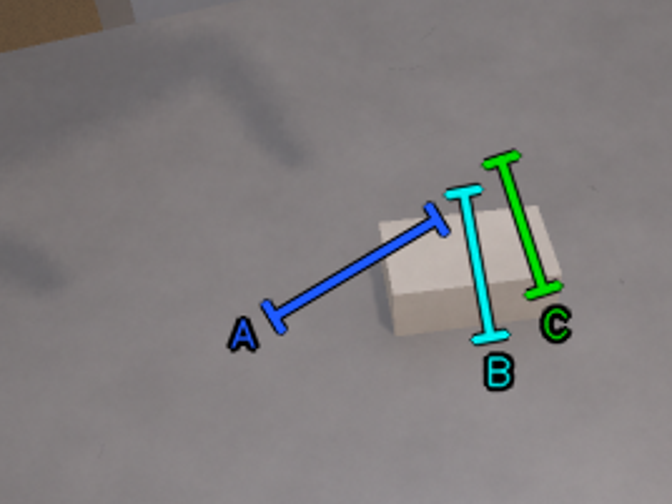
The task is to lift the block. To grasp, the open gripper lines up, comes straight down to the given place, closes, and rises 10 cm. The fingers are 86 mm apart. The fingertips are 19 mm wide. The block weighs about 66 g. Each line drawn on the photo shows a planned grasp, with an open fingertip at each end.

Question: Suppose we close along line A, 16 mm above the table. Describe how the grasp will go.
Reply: A finger hits the block on the way in.
